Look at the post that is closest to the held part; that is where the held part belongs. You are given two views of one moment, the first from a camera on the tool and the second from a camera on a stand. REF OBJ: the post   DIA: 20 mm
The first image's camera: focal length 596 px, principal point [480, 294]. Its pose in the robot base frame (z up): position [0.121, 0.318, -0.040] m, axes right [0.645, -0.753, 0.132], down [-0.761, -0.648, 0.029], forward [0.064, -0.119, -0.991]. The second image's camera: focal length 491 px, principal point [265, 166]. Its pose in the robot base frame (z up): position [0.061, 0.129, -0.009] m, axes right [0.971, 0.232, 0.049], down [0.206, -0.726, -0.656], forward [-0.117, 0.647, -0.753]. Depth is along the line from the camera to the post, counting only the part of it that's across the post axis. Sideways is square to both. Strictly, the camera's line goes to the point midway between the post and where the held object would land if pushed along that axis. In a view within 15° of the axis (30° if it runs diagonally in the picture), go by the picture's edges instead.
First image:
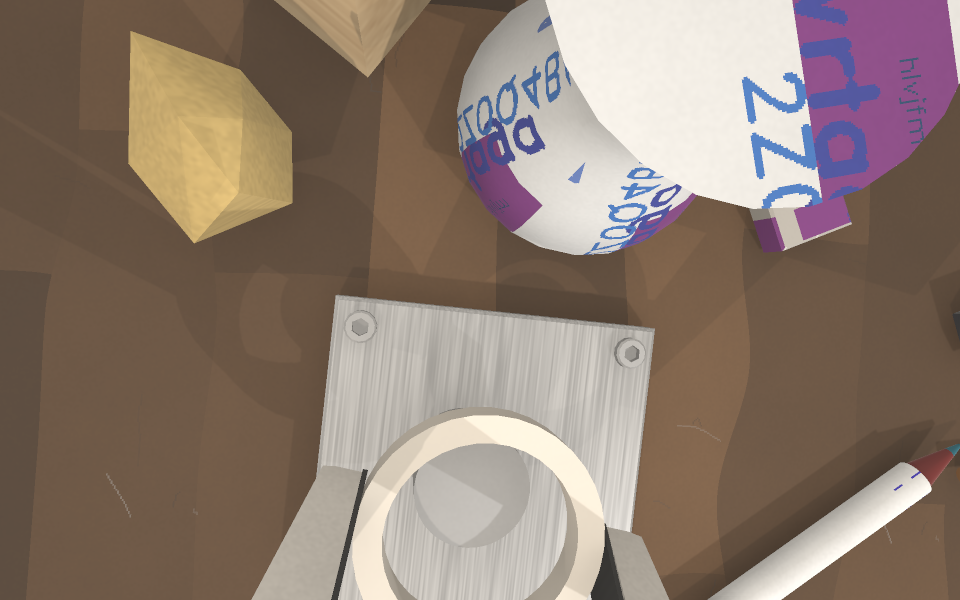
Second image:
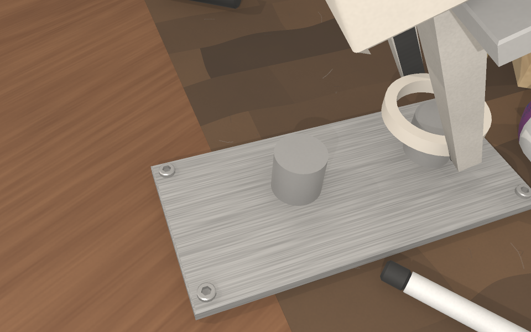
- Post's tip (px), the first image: [472, 489]
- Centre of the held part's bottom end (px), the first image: [476, 525]
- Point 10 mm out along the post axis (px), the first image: [480, 512]
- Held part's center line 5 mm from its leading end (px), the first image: [481, 538]
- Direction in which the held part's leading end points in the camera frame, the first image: [-0.13, -0.03, 0.99]
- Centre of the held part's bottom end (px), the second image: [432, 118]
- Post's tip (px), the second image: [440, 118]
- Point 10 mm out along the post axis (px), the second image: [448, 98]
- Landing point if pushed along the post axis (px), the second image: [430, 122]
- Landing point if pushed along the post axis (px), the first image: [475, 520]
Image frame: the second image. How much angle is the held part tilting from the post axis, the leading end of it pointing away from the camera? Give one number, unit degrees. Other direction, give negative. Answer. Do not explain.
0
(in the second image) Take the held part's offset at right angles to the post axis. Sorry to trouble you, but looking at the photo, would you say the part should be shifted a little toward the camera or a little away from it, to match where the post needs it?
away
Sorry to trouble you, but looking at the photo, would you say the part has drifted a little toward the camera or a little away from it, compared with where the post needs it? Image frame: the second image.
toward
